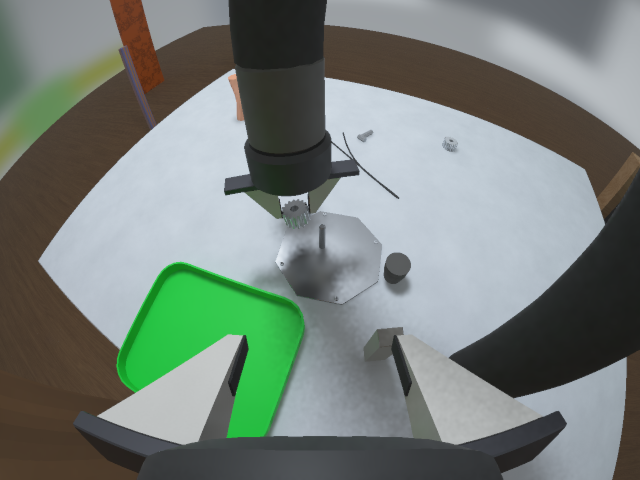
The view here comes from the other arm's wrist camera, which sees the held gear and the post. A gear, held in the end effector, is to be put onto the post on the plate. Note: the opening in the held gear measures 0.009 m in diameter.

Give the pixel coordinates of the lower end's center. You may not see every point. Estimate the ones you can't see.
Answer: [297, 219]
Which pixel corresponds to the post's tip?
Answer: [322, 226]
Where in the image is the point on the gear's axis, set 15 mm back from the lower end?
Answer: [294, 209]
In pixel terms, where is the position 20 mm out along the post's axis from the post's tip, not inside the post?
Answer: [322, 215]
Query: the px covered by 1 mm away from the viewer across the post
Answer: 0.7
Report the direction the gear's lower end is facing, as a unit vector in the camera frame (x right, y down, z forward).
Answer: [0.17, 0.60, 0.78]
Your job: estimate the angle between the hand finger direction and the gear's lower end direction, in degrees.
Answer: 9 degrees
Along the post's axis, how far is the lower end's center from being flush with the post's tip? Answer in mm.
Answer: 14 mm
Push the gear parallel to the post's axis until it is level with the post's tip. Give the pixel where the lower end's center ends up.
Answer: [298, 226]
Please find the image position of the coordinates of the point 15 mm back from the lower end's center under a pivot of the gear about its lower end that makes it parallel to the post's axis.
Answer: [297, 210]
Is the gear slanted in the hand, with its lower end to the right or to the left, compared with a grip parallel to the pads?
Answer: right
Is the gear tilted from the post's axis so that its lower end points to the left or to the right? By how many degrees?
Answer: right, 10 degrees
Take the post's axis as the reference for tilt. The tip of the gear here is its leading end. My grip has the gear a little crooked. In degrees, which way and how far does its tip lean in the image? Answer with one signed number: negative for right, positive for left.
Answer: -10°
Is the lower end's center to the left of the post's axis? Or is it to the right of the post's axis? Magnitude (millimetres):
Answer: left, 27 mm
